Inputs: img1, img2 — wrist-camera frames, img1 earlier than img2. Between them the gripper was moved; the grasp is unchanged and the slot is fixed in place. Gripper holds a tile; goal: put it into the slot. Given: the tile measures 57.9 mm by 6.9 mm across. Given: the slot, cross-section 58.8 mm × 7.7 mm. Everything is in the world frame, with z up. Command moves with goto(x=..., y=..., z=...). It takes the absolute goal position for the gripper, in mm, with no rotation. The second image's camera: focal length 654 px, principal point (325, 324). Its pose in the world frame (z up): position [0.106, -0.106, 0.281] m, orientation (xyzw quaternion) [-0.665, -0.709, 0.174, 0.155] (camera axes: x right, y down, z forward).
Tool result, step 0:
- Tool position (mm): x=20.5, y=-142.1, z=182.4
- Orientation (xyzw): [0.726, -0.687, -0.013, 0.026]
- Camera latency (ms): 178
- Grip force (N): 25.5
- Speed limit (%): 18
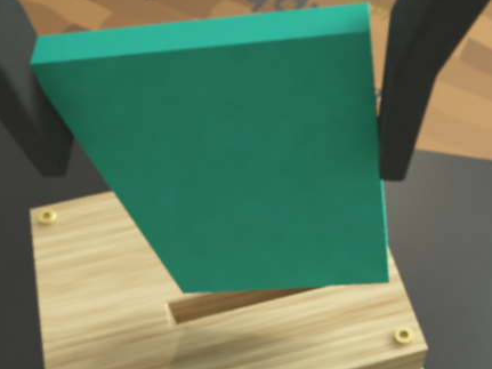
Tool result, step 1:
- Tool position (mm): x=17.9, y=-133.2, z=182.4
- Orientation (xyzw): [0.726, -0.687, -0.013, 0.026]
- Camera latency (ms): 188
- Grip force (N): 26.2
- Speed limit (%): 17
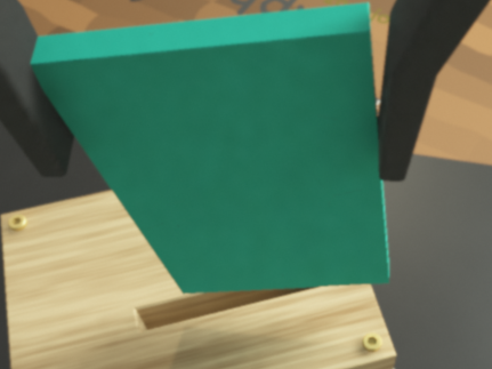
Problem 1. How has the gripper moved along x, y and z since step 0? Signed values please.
x=-2.6, y=8.9, z=0.0
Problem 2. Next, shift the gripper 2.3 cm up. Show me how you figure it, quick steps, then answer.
Now at x=17.9, y=-133.2, z=182.4
Move by x=0.0, y=0.0, z=23.0
x: 17.9 + 0.0 = 17.9
y: -133.2 + 0.0 = -133.2
z: 182.4 + 23.0 = 205.4
=> goto(x=17.9, y=-133.2, z=205.4)
